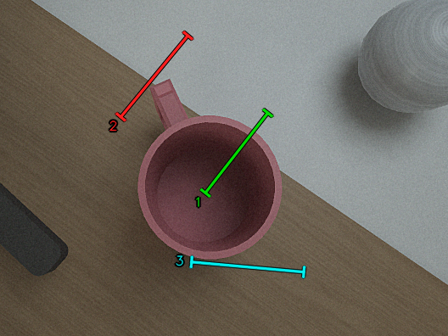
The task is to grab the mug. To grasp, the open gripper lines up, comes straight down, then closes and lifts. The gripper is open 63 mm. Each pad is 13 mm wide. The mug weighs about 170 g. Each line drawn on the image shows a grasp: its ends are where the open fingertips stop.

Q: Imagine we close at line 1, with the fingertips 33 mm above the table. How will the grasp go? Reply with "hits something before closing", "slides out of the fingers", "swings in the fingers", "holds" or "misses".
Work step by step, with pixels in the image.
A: Open fingertips: [205, 192] and [267, 112]
Way in: clear.
The fingers overlap it by 44 mm from their tips.
Width at the pads: 4 mm
Once gripped, the pads press on it head-on.
Weight: about 170 g
Center of mass: [201, 182], 31 mm horizontally from the middle of where it's gripped
The pads can hold that.
Answer: holds
